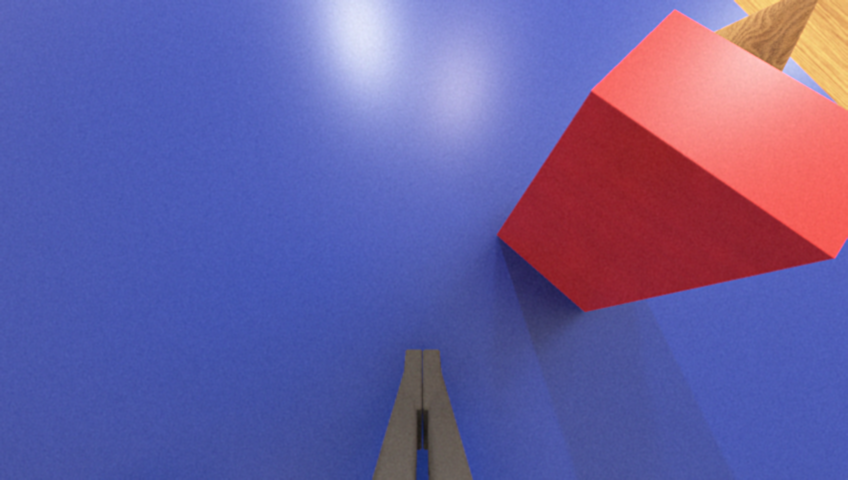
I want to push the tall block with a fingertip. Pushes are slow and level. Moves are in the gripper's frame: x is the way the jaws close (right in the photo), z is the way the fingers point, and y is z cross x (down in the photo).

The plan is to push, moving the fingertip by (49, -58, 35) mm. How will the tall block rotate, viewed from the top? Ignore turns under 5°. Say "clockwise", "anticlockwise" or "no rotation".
clockwise
